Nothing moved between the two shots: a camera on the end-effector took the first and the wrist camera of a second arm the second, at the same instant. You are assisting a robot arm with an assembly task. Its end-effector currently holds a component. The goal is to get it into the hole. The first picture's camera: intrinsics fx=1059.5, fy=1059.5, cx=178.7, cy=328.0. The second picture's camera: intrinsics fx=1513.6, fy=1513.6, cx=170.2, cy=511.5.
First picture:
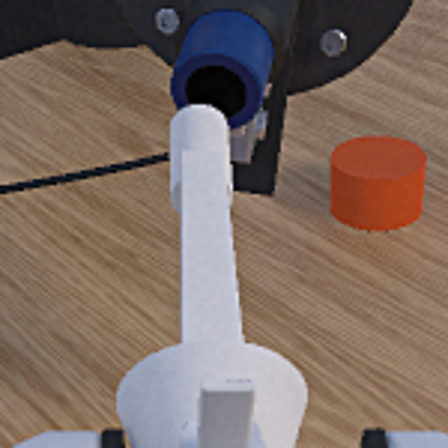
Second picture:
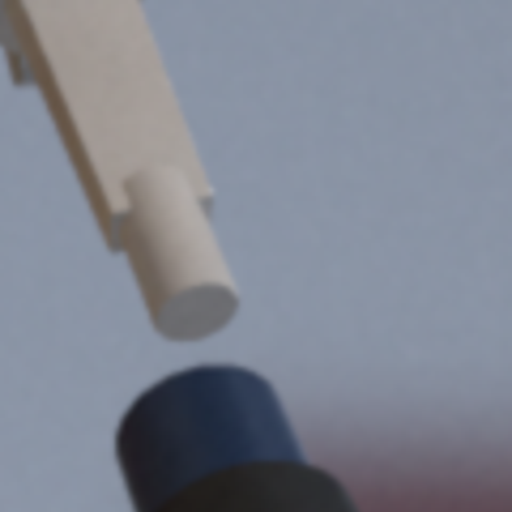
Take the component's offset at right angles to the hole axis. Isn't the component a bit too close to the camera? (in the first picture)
Yes

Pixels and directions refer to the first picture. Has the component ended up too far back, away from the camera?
No

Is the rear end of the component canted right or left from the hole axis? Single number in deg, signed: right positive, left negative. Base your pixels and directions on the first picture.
13

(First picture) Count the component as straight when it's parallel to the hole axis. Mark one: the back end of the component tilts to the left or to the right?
right

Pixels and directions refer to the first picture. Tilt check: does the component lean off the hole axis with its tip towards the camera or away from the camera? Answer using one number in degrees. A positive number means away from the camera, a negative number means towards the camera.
-1

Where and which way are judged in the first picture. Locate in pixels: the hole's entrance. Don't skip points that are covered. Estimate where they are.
(215, 93)

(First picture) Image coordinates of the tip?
(198, 127)

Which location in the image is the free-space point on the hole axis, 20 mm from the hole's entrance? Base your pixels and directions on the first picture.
(186, 187)

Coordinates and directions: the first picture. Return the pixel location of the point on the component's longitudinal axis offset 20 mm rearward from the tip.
(204, 247)

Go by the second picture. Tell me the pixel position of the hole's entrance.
(198, 429)

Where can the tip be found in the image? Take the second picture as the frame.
(197, 313)

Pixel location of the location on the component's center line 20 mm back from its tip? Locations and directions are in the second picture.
(123, 132)

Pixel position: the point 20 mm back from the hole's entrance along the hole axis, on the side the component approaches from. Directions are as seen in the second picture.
(133, 262)

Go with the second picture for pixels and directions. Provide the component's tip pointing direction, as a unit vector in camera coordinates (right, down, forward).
[0.29, 0.81, -0.51]

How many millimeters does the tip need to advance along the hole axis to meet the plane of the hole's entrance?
13 mm

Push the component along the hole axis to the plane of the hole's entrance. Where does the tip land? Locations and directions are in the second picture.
(243, 422)

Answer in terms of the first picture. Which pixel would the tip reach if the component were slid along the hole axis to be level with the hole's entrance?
(216, 70)

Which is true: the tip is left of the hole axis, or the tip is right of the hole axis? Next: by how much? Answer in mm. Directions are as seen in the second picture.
3 mm right

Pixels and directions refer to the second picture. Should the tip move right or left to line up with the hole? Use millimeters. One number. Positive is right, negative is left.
-3
